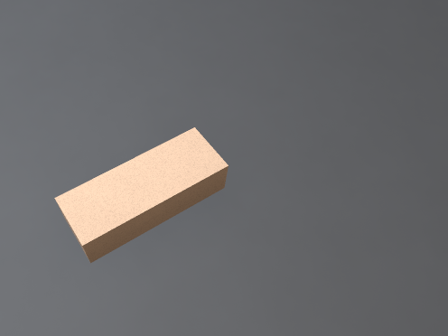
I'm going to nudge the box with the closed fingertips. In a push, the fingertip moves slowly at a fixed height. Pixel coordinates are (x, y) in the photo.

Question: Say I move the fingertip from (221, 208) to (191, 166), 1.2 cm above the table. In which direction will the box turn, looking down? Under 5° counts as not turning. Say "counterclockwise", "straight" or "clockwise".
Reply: counterclockwise
